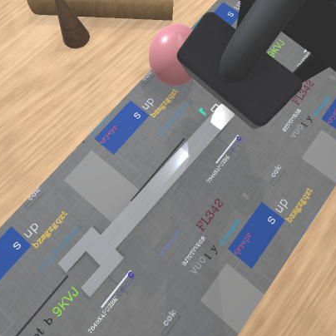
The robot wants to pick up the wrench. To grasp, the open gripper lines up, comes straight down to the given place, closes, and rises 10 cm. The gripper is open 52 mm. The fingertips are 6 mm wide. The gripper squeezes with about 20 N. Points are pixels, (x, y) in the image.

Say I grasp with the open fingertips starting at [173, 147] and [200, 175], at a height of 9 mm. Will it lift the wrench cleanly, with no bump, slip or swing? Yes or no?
No
